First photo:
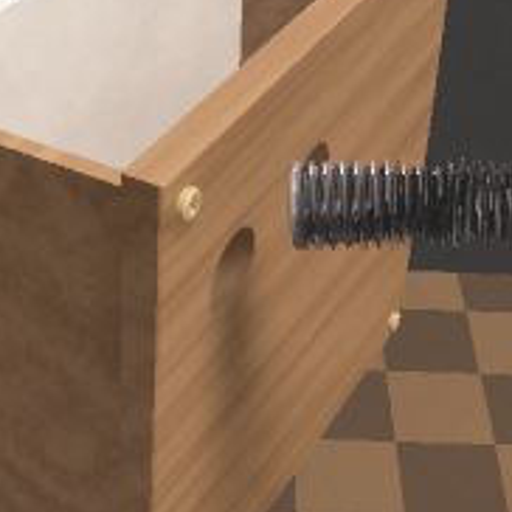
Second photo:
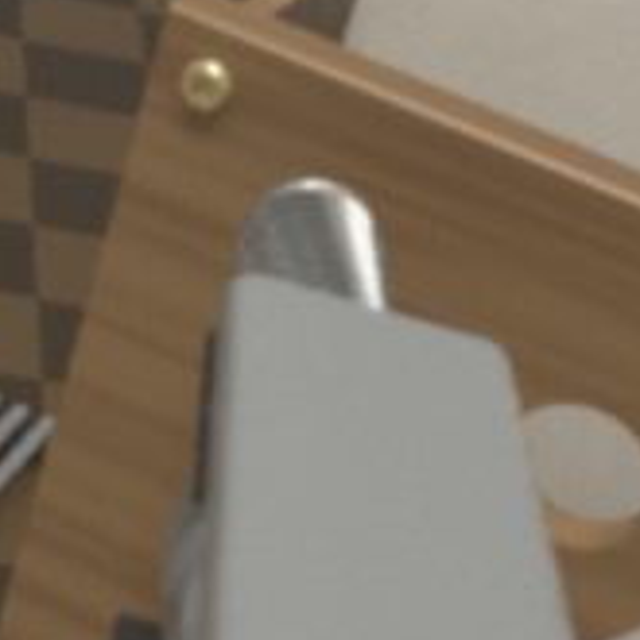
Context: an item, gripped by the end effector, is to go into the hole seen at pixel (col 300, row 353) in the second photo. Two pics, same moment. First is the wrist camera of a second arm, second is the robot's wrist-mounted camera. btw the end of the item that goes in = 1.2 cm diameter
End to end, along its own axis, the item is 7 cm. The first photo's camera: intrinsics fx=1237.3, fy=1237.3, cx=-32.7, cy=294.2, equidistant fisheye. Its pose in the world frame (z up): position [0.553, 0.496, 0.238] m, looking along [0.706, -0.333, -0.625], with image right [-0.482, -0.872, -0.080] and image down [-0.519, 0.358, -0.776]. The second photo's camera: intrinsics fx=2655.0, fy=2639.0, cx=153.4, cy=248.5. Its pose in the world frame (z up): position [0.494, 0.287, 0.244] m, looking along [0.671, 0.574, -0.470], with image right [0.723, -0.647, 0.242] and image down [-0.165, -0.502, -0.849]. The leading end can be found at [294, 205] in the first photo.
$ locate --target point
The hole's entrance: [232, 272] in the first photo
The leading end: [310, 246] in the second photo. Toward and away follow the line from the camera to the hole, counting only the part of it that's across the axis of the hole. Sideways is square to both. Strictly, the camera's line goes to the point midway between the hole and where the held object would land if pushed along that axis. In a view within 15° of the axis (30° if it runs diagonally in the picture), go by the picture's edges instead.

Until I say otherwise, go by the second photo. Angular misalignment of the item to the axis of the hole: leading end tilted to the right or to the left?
left
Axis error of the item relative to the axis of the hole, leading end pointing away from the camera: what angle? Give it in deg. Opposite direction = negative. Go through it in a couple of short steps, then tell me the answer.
Leading end at [310, 246]
10 mm back along its center line: [311, 286]
If it were straight, that would be at [264, 290]
The difference has a component of 31.4 px nearer to the camera
At about 10.91 px/mm, that's 31.4 / 10.91 = 2.9 mm
Its back end leans asin(2.9 / 10) = 17° that way, so its leading end points further from the camera
=> 17
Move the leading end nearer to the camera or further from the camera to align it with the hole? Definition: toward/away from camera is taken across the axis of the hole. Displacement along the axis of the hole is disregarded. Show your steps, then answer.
The second photo: leading end at [310, 246], hole at [300, 353]
The first photo: leading end at [294, 205], hole at [232, 272]
Let g be the gap along the axis, d the offset away from the second photo's camera, and s the offset to the right in the second photo
s ≈ -5.8 mm
In the second photo it looks -6.9 mm out along the axis: 0.53 g + 0.85 d + 0.02 s = -6.9
In the first photo it looks 4.6 mm out along the axis: 0.94 g + 0.1 d + 0.33 s = 4.6
Solving: g = 8.3 mm, d = -13.2 mm
=> further
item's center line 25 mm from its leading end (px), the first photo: [485, 203]
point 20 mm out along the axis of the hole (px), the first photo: [362, 321]
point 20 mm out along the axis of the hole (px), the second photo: [211, 448]
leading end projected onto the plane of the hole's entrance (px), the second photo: [345, 212]
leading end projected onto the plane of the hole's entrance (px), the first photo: [237, 186]
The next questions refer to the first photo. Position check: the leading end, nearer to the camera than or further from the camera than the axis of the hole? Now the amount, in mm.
nearer, 9.1 mm
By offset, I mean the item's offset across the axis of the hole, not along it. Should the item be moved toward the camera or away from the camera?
away from the camera
